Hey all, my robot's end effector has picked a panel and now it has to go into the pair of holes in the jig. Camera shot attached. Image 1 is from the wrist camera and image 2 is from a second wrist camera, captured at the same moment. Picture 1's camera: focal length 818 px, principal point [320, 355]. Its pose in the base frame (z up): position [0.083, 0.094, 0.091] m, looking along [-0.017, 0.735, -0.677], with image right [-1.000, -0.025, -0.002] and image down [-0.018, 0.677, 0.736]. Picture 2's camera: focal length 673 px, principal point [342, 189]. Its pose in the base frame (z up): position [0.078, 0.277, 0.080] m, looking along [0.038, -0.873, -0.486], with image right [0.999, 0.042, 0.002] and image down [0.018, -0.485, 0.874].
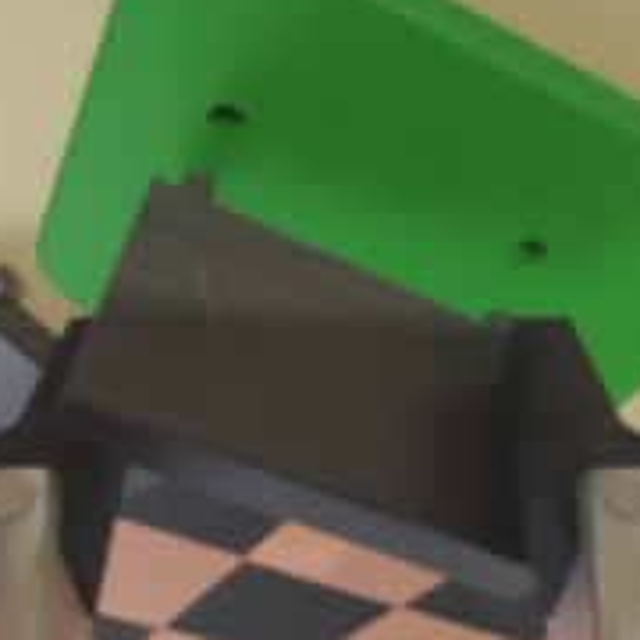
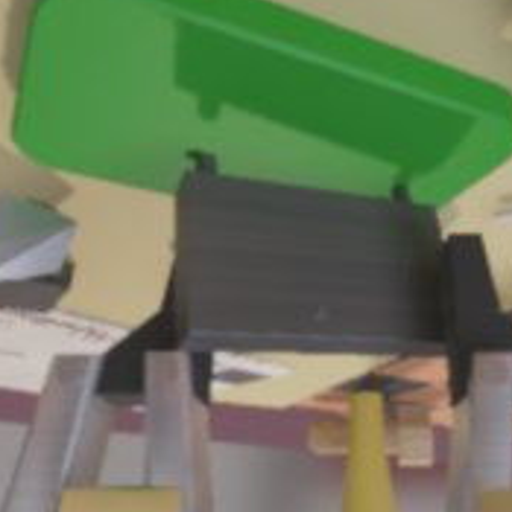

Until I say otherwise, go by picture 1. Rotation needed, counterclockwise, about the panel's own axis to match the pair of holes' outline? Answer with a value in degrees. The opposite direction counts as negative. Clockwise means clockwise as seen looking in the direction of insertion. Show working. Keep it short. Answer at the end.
Across its leading end, its midline runs from [184, 173] to [510, 322]
Matched to the pair of holes, that would run from [185, 170] to [508, 324]
So it's rolled about 1° counterclockwise
Answer: -1

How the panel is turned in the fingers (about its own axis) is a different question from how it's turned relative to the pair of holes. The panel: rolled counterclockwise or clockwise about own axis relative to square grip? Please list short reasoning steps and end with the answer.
Across its leading end, its midline runs from [184, 173] to [510, 322]
Square in the fingers, that would run from [176, 234] to [543, 270]
So it's rolled about 25° clockwise
Answer: clockwise

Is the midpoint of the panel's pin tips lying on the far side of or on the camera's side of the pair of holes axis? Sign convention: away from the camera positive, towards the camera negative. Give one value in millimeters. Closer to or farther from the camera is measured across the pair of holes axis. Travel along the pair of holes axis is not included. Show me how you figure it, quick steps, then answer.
Picture 1: leading end at [356, 252], pair of holes at [388, 191]
Picture 2: leading end at [309, 172], pair of holes at [292, 179]
Let g be the gap along the axis, d the offset away from picture 1's camera, and s the offset to the right in picture 1
s ≈ -4.4 mm
In picture 1 it looks 7.0 mm out along the axis: 0.59 g + 0.81 d + 0.03 s = 7.0
In picture 2 it looks -1.5 mm out along the axis: 0.87 g - 0.49 d + 0.08 s = -1.5
Solving: g = 2.6 mm, d = 6.9 mm
Answer: 6.9

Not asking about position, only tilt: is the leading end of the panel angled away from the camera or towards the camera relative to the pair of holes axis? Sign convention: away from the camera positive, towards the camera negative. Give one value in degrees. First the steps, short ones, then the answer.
If it were straight, the panel would be seen about 40° from end-on
It's seen about 44° from end-on
Its back end leans 44 - 40 = 4° away from the camera, so its leading end points towards the camera
Answer: -4

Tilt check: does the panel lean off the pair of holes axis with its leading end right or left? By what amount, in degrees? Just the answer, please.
right, 8 degrees

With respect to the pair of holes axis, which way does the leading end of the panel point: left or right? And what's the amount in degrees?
right, 8 degrees

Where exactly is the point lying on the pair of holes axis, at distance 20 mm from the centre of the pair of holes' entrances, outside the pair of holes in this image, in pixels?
[399, 306]

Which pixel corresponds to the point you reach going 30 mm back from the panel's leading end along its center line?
[323, 454]

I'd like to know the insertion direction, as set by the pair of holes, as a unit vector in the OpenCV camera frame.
[0.00, -0.74, 0.68]

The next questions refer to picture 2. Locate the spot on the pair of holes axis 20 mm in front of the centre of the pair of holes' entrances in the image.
[289, 267]

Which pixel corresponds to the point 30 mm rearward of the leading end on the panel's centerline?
[329, 311]

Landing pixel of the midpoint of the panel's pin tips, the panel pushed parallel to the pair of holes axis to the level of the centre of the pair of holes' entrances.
[309, 161]

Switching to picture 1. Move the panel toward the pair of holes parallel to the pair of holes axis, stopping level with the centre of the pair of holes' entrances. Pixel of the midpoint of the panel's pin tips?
[356, 238]

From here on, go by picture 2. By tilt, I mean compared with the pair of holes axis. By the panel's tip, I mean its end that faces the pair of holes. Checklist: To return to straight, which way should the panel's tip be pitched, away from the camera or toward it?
The tip should be pitched 4° toward the camera.

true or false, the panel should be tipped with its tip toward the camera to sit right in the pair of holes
true

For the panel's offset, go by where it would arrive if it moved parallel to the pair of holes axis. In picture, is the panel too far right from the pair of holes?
Yes

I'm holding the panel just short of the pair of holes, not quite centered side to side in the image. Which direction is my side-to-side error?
Rightward.

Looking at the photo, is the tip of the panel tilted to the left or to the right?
To the left.
